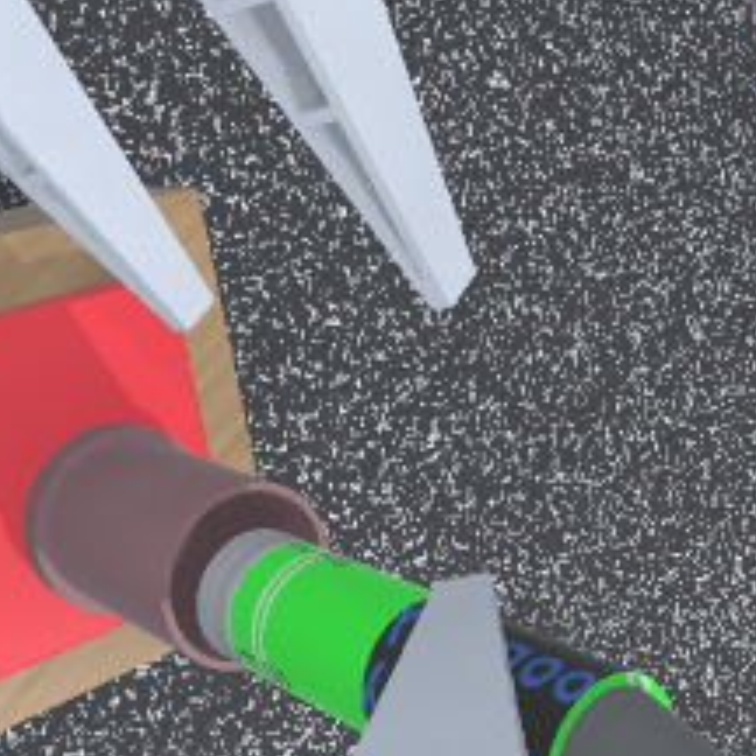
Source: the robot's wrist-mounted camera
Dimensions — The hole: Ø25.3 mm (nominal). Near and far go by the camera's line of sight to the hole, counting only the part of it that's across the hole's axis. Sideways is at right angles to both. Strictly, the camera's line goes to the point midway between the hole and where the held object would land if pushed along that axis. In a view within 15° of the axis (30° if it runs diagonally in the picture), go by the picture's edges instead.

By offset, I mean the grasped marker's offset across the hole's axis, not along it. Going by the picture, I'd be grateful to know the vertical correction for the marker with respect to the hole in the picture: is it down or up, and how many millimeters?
Up, 1.9 mm
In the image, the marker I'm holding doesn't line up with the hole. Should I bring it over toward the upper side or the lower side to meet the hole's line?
upper
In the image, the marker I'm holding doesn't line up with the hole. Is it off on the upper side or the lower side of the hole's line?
lower
